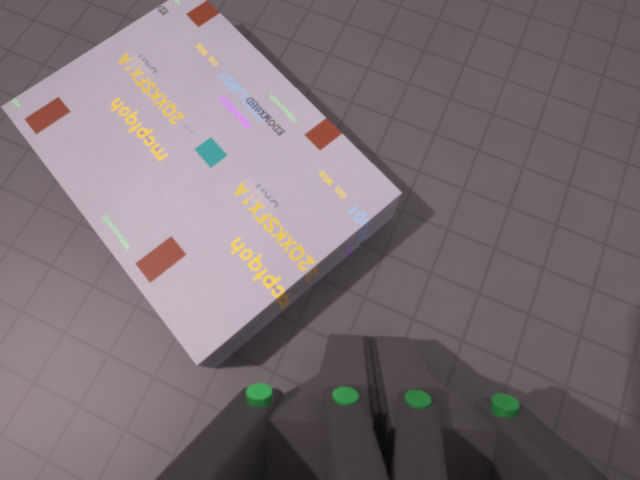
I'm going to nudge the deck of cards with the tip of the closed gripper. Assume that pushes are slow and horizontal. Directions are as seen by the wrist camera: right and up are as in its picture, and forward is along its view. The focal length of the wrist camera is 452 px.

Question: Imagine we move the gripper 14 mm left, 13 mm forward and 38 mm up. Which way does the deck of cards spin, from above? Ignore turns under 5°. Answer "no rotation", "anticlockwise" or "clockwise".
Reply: anticlockwise
